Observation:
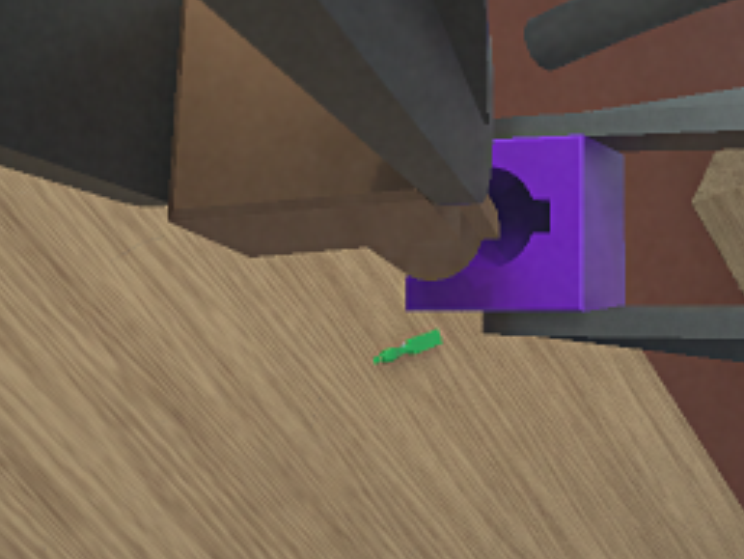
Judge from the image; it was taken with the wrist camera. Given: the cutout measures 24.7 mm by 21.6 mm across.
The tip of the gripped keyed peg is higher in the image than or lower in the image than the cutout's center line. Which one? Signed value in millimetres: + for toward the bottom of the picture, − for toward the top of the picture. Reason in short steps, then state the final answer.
Tip at [433, 231], cutout at [487, 217]
Gap along the axis ≈ 14.0 mm
Pushed straight in, it lands at [463, 233]
Its miss has a component of 19.3 px toward the bottom of the picture
Scale that way ≈ 4.75 px/mm
Offset = 19.3 / 4.75 = 4.1 mm
=> +4.1
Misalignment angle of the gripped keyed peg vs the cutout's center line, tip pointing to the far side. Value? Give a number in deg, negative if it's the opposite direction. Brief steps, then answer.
Tip at [433, 231]
50 mm back along its center line: [367, 161]
If it were straight, that would be at [271, 217]
The difference has a component of 76.3 px to the near side
At about 6.14 px/mm, that's 76.3 / 6.14 = 12.4 mm
Its rear end leans asin(12.4 / 50) = 14° that way, so its tip points to the far side
=> +14
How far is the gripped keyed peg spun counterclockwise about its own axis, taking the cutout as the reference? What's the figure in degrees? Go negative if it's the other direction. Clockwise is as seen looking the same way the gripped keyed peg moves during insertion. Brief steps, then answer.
Across its tip, its midline runs from [375, 236] to [490, 226]
Matched to the cutout, that would run from [376, 230] to [490, 231]
So it's rolled about 6° counterclockwise
=> +6
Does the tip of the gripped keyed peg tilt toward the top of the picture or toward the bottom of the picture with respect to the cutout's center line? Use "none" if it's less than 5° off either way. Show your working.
Tip at [433, 231]
50 mm back along its center line: [367, 161]
If it were straight, that would be at [271, 217]
The difference has a component of 65.9 px toward the top of the picture
At about 7.06 px/mm, that's 65.9 / 7.06 = 9.3 mm
Its rear end leans asin(9.3 / 50) = 11° that way, so its tip points toward the bottom of the picture
=> Down
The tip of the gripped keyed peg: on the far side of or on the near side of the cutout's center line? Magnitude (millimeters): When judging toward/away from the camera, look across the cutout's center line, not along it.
4.9 mm to the far side
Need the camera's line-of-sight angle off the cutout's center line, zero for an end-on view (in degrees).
24
